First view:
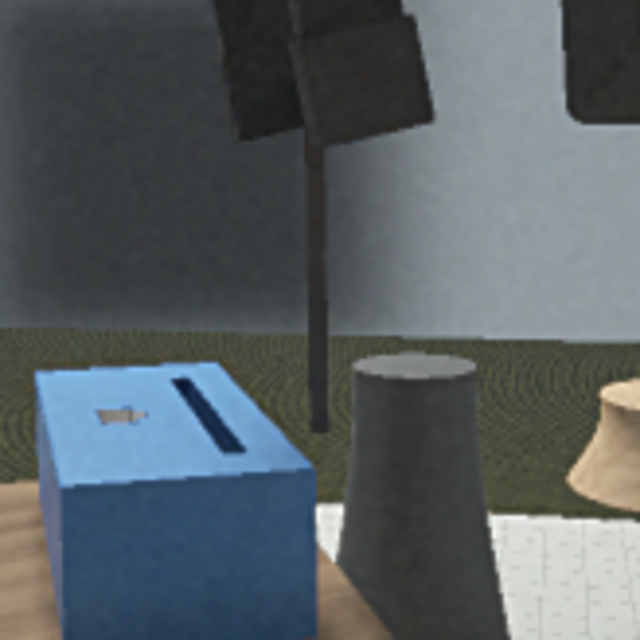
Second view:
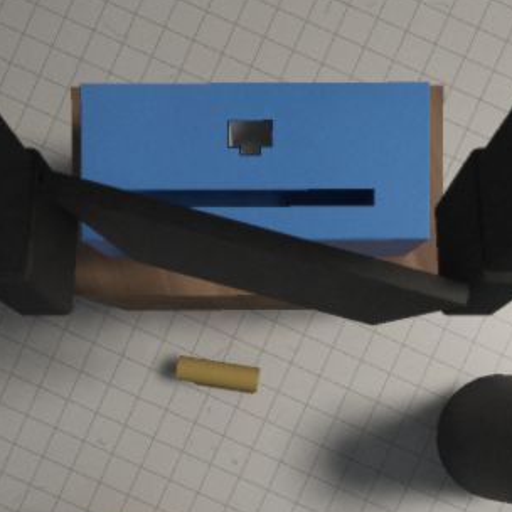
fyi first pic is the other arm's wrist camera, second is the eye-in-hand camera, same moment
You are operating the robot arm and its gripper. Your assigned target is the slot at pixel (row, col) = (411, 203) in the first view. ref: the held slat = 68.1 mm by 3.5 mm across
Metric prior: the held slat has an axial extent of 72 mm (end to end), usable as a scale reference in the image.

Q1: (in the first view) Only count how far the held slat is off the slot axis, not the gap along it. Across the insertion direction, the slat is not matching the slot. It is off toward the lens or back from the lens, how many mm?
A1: Back from the lens, 7 mm.
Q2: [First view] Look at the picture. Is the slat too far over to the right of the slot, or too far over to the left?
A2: right
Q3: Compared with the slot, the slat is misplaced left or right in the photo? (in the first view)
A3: Right
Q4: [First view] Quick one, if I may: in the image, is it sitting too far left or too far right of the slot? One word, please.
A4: right
